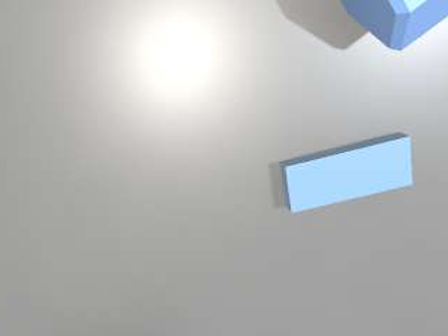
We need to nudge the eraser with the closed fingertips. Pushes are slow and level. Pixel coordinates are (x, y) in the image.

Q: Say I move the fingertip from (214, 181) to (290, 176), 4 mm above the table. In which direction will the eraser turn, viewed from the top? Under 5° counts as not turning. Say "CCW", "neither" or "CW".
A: neither
